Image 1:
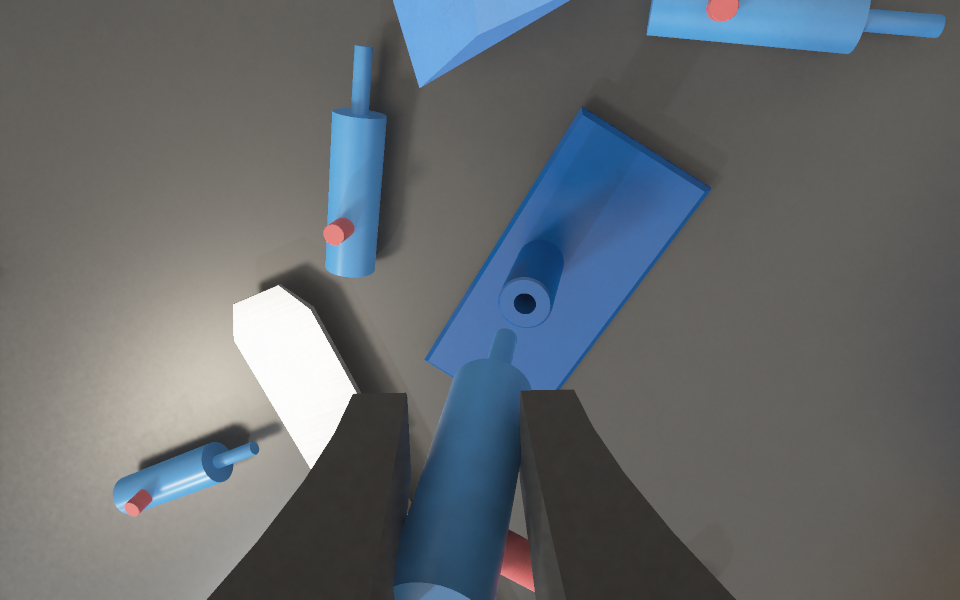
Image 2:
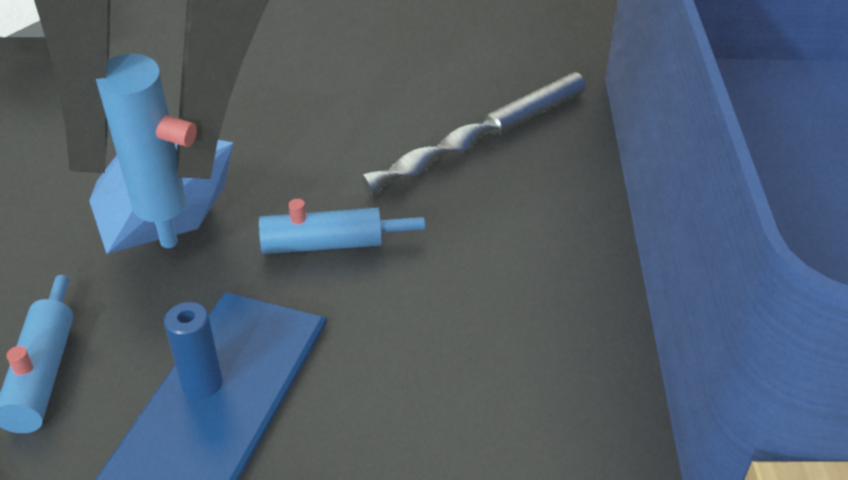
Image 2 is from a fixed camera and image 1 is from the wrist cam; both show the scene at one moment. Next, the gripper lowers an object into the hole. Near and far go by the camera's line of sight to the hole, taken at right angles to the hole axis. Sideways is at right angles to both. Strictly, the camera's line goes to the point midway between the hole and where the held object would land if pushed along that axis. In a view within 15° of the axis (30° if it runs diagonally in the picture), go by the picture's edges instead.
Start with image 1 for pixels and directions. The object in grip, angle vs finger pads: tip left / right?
right

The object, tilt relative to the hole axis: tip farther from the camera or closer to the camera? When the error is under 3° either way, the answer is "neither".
closer

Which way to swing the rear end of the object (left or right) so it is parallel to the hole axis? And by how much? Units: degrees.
left, 4°

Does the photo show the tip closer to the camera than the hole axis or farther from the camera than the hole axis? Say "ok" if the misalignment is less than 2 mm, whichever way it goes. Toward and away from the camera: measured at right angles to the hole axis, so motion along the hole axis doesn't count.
closer

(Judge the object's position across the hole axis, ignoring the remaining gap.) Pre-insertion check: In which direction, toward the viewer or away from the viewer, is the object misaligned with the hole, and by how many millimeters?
Toward the viewer, 2.6 mm
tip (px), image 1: (505, 337)
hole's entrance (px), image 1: (524, 303)
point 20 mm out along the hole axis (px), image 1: (506, 352)
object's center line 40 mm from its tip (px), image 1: (449, 556)
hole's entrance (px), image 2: (185, 316)
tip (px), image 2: (169, 241)
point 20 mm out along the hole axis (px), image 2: (170, 252)
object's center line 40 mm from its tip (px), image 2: (134, 103)
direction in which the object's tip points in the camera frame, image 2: [-0.06, 0.63, 0.77]
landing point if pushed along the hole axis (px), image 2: (185, 308)
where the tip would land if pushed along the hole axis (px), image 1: (524, 289)
